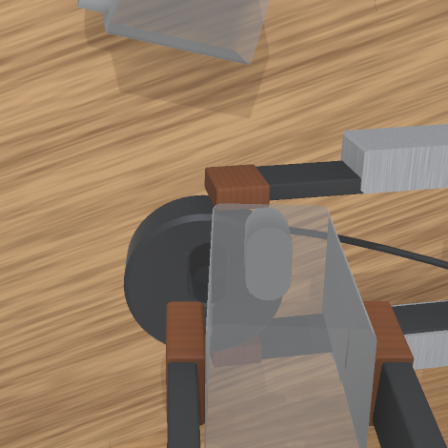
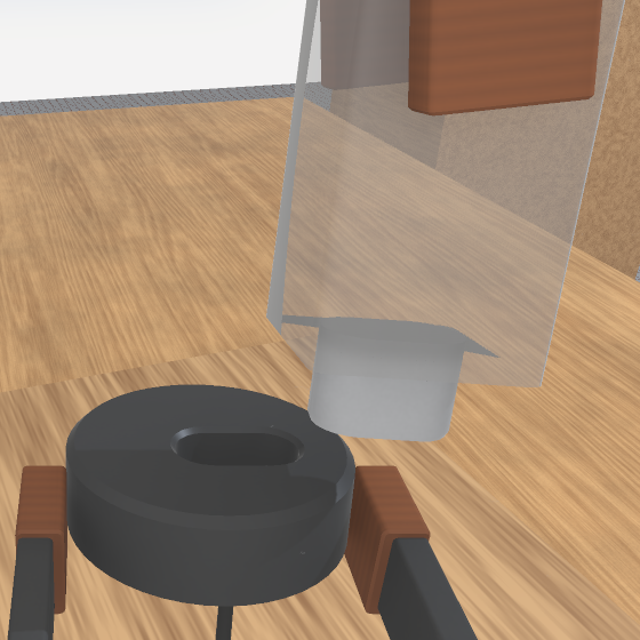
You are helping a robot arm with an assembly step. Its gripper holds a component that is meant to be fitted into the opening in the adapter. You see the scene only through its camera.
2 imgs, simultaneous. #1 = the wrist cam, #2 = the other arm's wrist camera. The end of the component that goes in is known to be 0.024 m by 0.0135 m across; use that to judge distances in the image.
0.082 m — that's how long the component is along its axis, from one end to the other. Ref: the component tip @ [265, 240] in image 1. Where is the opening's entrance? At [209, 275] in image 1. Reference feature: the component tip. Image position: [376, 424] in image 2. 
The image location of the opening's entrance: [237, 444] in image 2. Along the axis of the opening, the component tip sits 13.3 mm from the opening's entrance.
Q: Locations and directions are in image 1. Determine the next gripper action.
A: Tilt the component's back end 3° to the right and 5° away from the viewer, pivoting on its tip. Shift the component 20 mm to the left and 17 mm away from the viewer. Then guide it straight in.

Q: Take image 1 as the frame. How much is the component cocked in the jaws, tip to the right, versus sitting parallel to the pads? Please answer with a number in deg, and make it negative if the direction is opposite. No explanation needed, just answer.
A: 4
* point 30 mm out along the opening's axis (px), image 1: [214, 325]
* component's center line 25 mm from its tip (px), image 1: [270, 276]
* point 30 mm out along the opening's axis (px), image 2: [246, 301]
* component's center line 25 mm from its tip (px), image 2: [399, 284]
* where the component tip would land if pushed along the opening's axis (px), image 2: [368, 491]
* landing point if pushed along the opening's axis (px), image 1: [260, 222]

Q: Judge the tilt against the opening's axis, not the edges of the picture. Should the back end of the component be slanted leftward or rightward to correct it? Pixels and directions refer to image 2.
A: It should be slanted leftward.

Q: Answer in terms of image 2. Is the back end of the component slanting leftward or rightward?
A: It slants rightward.
